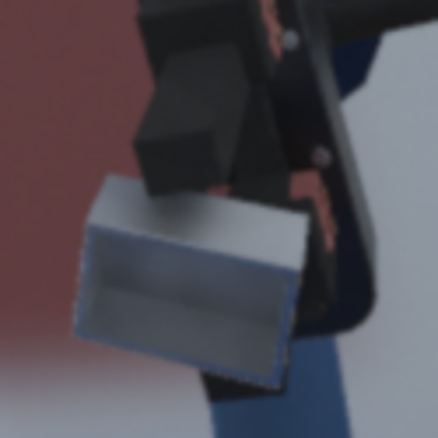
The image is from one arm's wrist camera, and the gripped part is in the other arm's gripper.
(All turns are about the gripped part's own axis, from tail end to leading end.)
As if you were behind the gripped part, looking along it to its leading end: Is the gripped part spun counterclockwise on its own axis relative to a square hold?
Yes
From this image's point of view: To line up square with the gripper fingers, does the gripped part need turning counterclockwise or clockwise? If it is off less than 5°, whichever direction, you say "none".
Counterclockwise
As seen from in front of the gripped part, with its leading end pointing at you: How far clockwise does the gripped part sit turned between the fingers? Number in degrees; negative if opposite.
+23
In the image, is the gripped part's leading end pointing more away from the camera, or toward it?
Toward
